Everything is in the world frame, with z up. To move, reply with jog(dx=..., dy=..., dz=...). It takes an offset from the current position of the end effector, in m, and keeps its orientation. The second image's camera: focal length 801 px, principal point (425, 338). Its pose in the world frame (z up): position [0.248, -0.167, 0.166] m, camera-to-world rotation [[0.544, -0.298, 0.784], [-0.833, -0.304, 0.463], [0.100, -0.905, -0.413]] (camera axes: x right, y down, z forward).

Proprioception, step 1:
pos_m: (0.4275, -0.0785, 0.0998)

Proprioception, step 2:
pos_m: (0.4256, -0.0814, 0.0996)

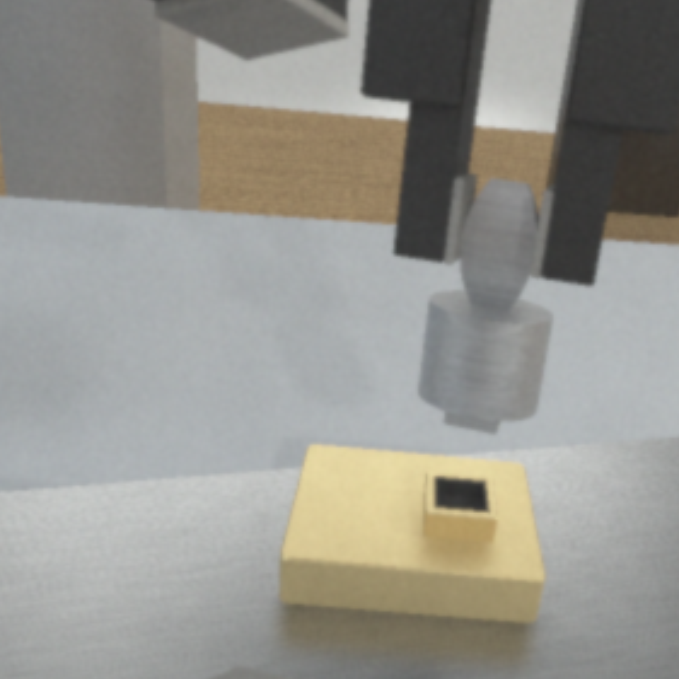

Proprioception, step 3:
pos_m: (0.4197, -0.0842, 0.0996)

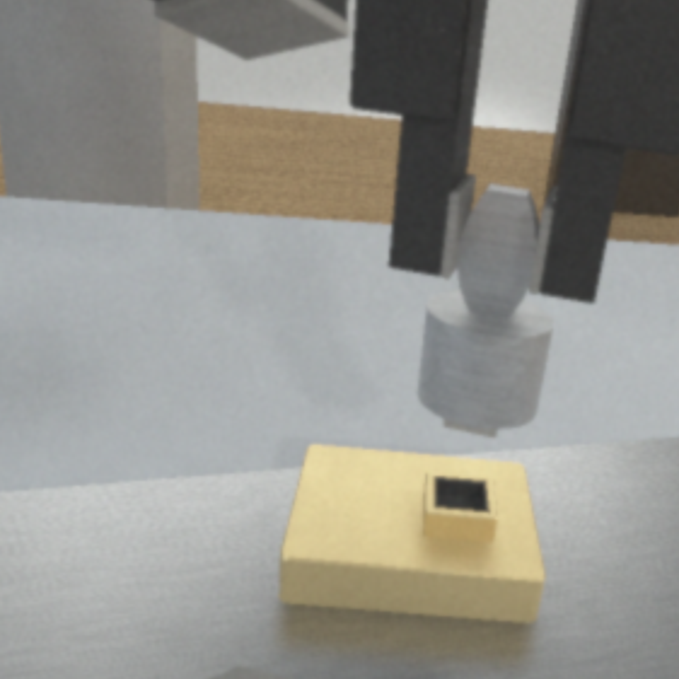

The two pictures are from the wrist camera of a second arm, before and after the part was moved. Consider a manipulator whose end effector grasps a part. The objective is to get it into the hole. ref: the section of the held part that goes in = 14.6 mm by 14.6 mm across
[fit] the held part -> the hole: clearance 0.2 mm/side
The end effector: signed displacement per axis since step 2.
(-0.0059, -0.0028, 0.0000)
